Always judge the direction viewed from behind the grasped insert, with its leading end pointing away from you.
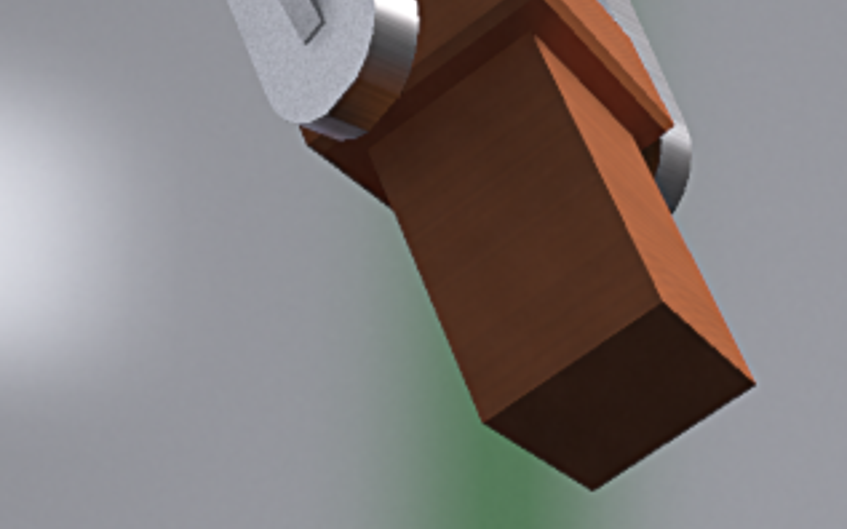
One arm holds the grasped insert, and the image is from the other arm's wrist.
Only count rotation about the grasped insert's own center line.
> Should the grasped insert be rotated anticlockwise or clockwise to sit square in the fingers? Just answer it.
clockwise
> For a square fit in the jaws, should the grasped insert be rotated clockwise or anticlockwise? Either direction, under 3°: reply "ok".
clockwise
